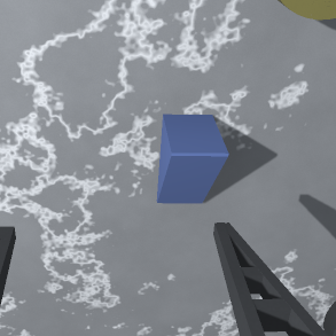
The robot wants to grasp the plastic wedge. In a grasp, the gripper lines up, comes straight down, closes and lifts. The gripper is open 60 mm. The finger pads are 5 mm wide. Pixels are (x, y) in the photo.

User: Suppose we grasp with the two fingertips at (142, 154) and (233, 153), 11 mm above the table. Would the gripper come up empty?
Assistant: No
